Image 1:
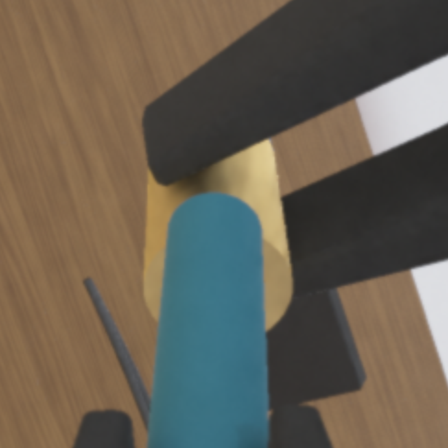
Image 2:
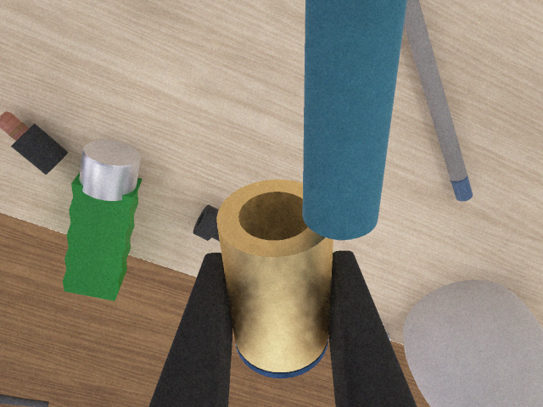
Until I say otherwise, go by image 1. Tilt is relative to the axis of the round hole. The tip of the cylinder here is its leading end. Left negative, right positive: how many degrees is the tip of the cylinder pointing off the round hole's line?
2.6°
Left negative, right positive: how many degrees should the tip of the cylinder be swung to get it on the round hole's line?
-2.6°
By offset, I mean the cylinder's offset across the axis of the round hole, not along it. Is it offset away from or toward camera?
Toward
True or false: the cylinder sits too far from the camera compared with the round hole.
False
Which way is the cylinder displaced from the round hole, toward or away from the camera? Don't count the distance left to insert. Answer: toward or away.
toward
